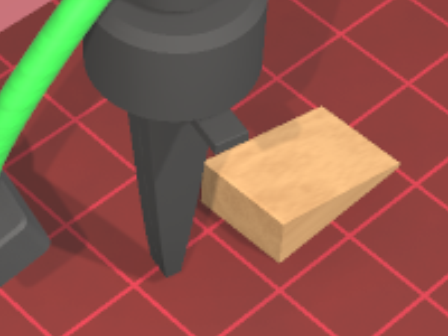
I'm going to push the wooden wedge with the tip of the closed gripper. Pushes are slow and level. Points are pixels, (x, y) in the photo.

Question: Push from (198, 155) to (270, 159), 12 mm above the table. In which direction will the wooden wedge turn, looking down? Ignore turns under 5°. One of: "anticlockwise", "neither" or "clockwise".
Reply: clockwise

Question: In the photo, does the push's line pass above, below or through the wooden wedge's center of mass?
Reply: Above it

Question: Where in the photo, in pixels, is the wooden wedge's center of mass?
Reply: (286, 183)

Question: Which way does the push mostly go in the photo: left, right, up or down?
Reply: right
